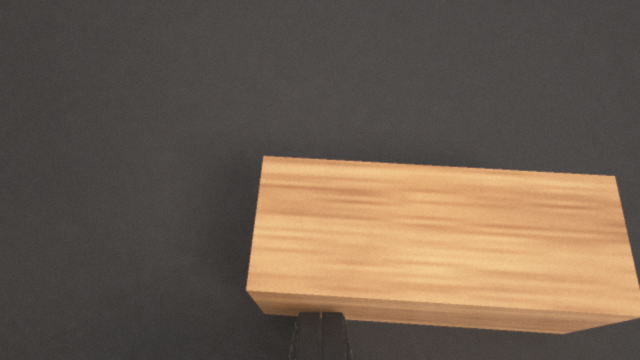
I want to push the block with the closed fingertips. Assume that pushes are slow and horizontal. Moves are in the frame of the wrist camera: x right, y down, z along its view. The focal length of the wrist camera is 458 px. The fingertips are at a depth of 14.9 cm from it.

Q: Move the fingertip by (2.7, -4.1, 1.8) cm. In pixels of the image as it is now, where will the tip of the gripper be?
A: (395, 205)

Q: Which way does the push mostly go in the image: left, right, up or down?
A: up

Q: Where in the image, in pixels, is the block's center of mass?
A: (423, 251)

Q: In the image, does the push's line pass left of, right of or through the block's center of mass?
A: Left of it

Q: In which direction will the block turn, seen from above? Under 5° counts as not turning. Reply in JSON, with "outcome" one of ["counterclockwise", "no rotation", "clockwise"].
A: {"outcome": "clockwise"}
